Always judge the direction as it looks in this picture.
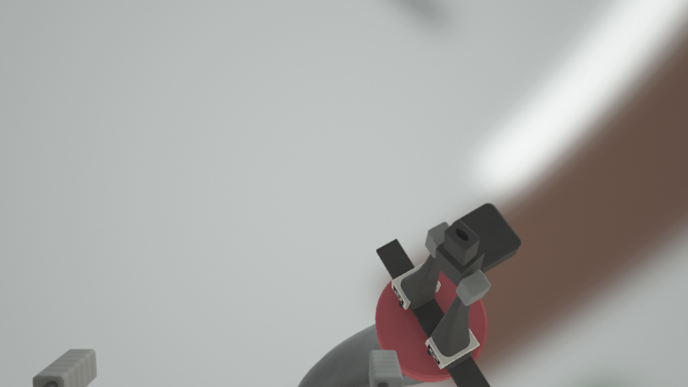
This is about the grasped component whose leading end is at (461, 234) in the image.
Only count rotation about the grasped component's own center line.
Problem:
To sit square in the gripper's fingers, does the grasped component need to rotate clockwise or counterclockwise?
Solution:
clockwise

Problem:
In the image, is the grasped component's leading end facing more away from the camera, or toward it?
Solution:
toward
